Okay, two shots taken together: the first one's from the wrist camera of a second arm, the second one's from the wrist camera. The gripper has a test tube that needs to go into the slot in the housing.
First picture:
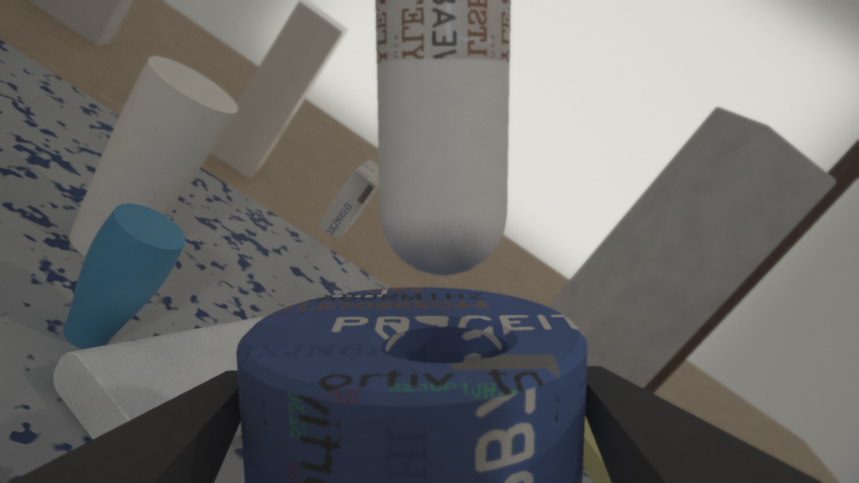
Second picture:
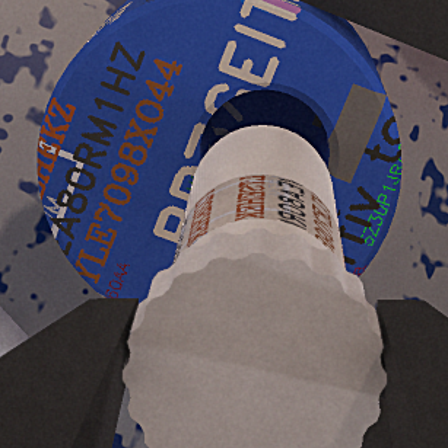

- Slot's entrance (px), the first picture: (444, 337)
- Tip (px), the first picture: (443, 272)
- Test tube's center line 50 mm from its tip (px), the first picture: (443, 30)
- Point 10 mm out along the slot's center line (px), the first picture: (444, 293)
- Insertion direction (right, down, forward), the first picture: [0.01, 0.98, 0.19]
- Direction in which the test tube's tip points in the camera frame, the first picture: [0.01, 0.98, 0.19]
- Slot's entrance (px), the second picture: (264, 155)
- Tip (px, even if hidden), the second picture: (263, 175)
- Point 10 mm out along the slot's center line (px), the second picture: (263, 168)
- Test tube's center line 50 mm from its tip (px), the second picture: (259, 267)
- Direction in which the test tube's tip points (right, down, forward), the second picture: [-0.02, -0.20, 0.98]
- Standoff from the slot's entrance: 14.5 mm
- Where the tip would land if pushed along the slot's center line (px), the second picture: (264, 155)
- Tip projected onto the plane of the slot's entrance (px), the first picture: (443, 337)

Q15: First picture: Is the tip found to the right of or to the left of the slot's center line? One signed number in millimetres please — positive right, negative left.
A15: -0.1

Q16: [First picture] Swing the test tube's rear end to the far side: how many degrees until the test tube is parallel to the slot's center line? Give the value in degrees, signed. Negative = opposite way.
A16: 0

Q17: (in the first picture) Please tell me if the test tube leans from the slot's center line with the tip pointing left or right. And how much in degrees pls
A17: 0°

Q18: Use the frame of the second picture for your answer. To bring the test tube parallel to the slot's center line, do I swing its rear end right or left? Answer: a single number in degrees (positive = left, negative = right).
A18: 0
